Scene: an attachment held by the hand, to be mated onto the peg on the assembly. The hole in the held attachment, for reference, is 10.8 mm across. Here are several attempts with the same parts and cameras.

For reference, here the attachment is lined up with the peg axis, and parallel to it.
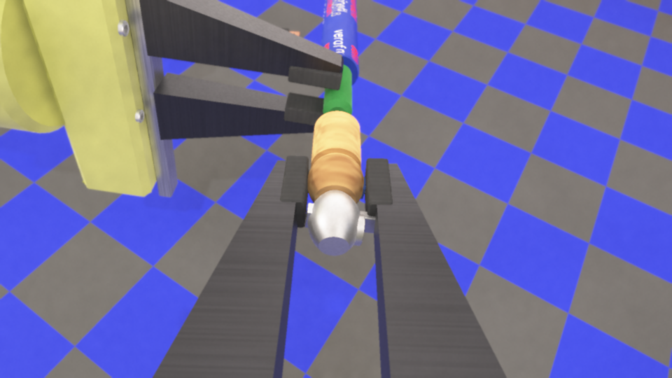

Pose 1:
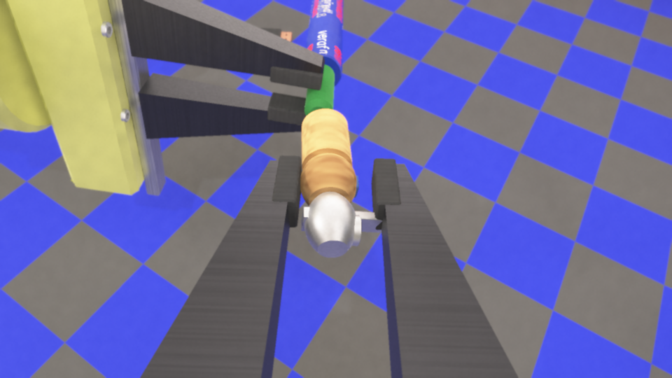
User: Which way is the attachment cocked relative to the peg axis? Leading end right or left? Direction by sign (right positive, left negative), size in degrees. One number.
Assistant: -5
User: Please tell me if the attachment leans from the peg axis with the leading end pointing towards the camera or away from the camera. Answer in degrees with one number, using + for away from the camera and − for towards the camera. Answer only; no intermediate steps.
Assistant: -3
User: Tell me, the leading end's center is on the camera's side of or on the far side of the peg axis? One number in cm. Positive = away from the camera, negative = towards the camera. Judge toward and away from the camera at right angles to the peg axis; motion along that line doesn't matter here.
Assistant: -0.29
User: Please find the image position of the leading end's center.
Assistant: (324, 126)
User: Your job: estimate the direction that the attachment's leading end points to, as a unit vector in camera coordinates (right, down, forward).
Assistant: [-0.05, -0.73, 0.68]

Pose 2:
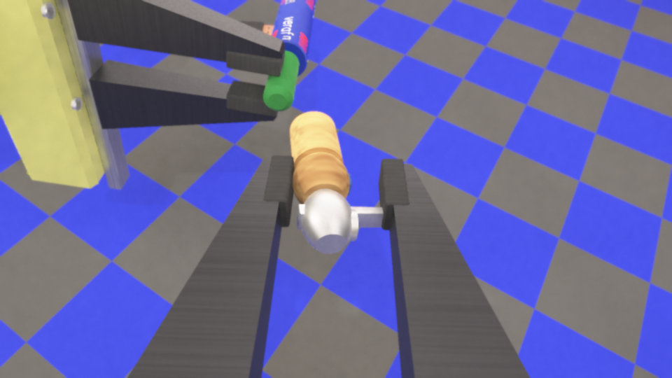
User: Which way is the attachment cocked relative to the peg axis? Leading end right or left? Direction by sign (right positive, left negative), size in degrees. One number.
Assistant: -8
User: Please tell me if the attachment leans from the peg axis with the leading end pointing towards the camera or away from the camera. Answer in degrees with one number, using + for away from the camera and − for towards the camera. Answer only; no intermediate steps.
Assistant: 3
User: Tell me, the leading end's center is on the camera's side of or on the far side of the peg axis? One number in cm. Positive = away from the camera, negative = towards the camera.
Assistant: 0.36
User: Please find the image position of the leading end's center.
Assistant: (312, 130)
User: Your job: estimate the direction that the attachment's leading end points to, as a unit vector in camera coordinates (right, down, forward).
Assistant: [-0.13, -0.68, 0.72]
